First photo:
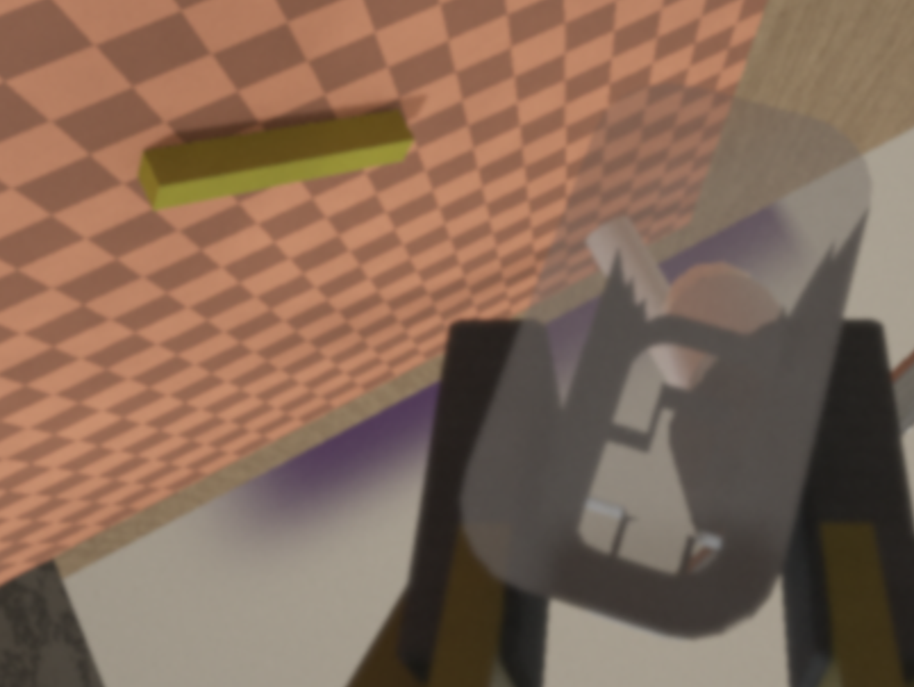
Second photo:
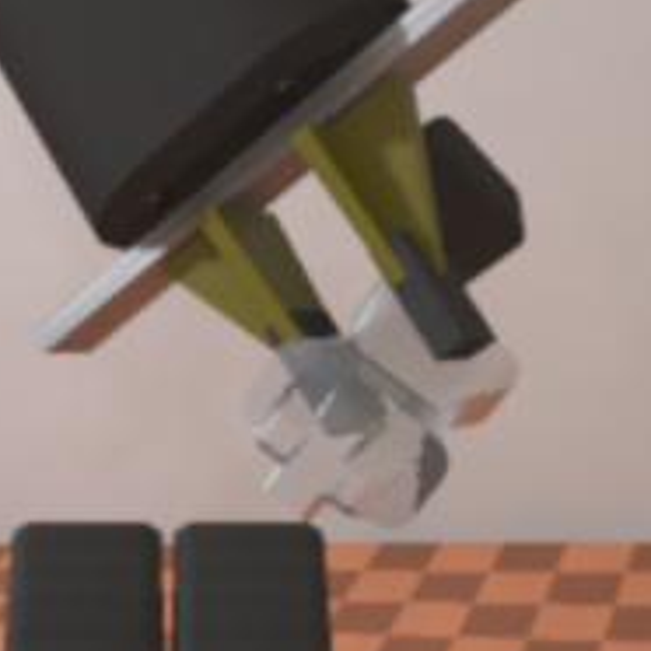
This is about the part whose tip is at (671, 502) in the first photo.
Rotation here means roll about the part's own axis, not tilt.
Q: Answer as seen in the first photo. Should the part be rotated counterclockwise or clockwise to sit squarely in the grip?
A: Counterclockwise

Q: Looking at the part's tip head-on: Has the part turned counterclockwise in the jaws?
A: Yes

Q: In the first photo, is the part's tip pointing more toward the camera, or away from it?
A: Away

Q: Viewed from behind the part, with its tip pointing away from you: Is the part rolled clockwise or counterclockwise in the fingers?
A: Clockwise

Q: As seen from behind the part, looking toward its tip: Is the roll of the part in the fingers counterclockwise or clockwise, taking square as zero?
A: Clockwise
